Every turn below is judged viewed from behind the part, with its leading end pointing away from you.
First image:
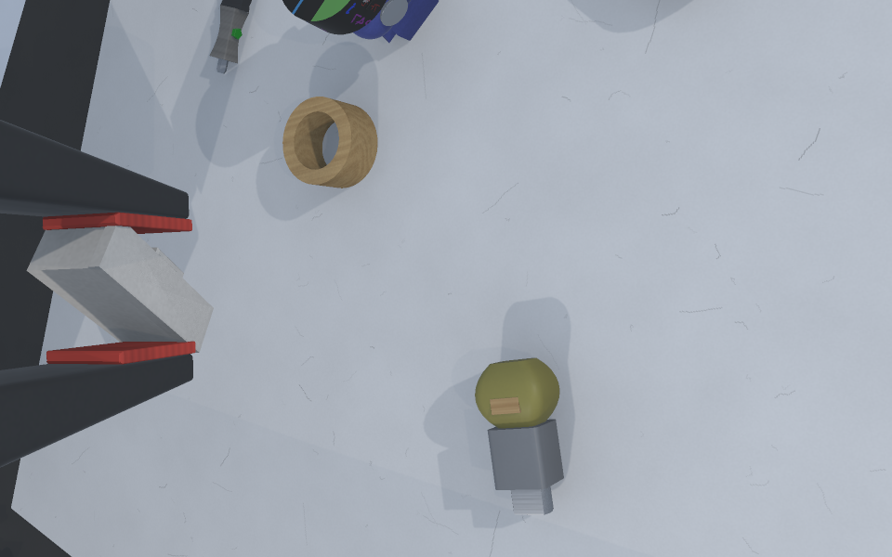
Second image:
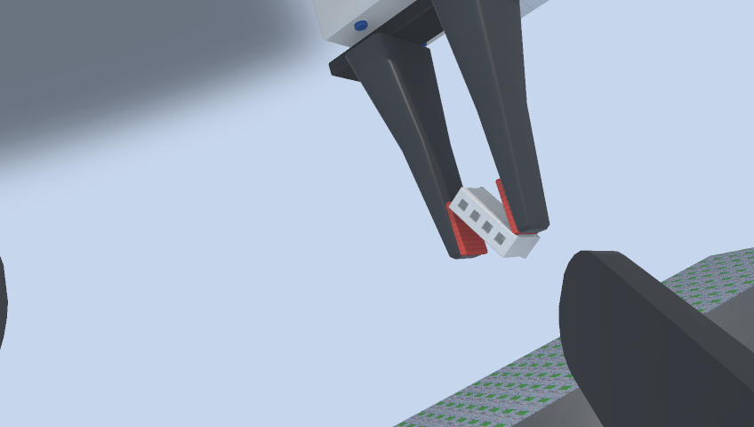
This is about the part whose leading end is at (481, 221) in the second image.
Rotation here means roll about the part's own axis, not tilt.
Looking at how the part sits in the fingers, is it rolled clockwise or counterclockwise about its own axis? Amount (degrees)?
32° clockwise
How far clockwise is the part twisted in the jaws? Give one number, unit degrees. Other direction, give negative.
32
